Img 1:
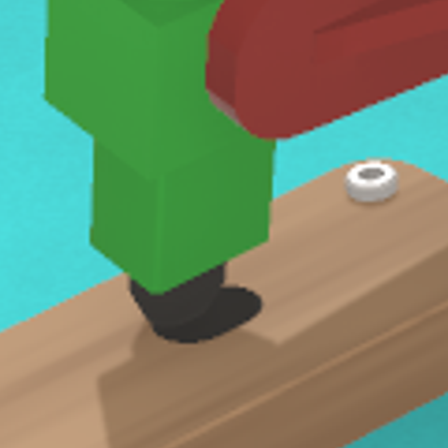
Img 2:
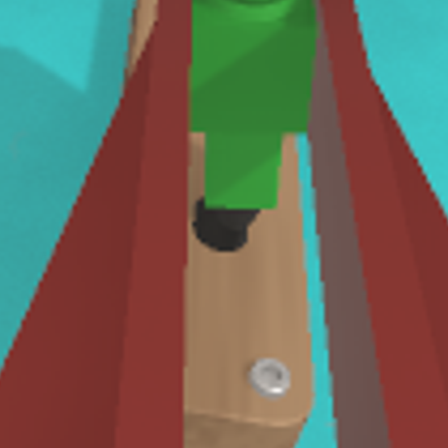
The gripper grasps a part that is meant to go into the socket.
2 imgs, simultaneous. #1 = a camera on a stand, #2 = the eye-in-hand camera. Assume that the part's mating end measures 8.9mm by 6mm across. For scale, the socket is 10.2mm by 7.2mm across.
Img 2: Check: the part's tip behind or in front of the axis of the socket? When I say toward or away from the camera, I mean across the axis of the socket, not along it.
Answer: Behind

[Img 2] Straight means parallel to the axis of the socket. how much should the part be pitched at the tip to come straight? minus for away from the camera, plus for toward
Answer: +4°

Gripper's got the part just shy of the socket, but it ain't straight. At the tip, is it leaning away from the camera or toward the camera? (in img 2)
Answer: Away

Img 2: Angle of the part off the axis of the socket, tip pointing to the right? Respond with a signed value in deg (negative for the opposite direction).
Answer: 11

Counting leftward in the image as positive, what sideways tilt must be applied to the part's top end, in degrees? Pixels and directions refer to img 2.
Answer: -11°

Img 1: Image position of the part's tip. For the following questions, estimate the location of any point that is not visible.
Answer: (175, 307)

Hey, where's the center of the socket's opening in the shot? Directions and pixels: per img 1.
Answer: (207, 314)

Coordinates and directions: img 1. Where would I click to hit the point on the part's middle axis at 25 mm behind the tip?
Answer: (189, 68)

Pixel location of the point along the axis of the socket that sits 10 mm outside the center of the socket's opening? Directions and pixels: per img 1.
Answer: (195, 211)

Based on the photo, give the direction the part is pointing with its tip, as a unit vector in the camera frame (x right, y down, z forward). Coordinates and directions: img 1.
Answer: [-0.06, 0.71, 0.70]

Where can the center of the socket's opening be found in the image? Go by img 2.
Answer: (220, 222)

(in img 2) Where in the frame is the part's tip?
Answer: (236, 213)

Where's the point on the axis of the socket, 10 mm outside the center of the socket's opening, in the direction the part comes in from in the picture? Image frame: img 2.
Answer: (239, 165)

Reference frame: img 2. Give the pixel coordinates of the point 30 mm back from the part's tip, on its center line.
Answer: (248, 27)

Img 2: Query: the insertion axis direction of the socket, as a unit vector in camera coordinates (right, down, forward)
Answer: [-0.25, 0.83, 0.51]

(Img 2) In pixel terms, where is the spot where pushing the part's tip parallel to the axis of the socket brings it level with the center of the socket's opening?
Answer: (235, 216)

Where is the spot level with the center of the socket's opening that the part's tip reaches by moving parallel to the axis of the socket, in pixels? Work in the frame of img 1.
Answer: (176, 313)

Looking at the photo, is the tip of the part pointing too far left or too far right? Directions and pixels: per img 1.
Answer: It's pointing too far left.

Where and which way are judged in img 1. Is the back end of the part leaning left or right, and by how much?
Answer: Right, 8°
